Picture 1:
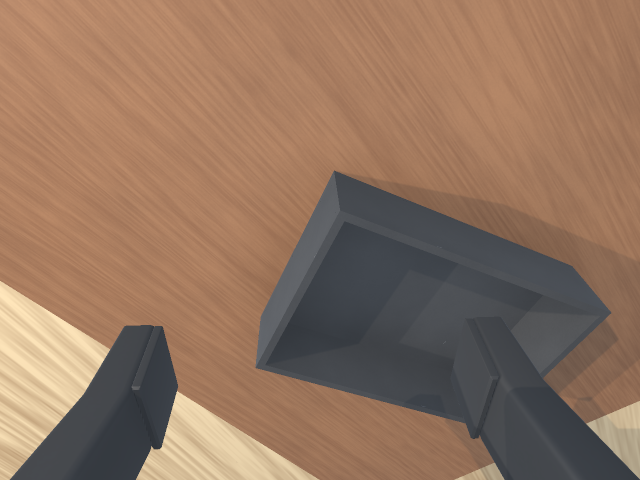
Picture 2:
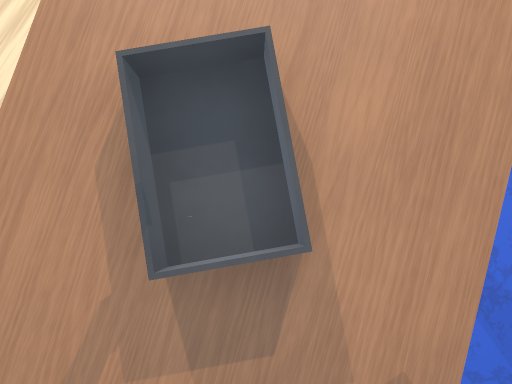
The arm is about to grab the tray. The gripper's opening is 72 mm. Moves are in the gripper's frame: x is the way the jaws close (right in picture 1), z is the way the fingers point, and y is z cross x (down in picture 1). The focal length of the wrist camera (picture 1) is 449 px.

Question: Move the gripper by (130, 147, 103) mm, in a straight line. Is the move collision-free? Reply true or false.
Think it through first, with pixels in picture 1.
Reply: Path of the gripper's tip: (315, 352) to (516, 385)
Height above the table: 123 mm to 20 mm
After 199 mm, a finger hits the tray at (432, 410).
Answer: false

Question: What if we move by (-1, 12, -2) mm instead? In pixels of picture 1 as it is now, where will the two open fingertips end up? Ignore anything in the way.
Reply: (175, 395) and (448, 387)

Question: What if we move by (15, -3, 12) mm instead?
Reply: (235, 311) and (498, 305)
